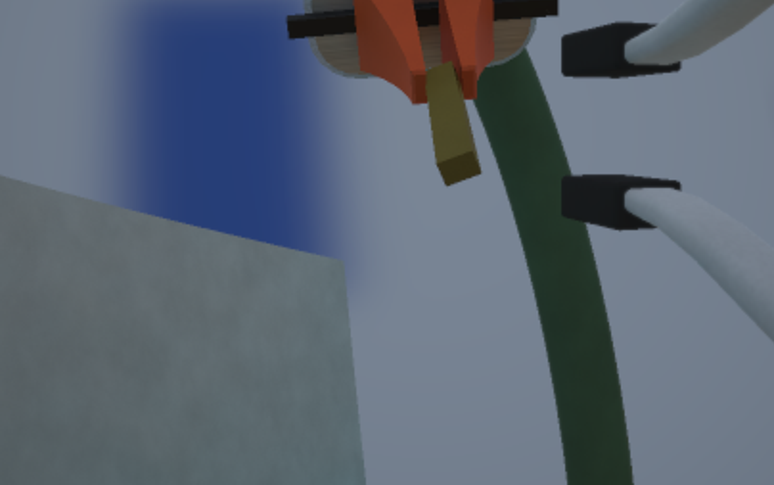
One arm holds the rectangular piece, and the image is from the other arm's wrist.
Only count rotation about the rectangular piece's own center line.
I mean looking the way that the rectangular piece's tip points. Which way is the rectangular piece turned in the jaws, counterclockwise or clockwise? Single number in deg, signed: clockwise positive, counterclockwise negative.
18
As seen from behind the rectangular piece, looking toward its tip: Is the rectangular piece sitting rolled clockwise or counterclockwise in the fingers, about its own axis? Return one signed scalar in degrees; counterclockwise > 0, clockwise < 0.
-18
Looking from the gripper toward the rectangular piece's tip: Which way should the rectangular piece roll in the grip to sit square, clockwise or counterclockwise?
counterclockwise
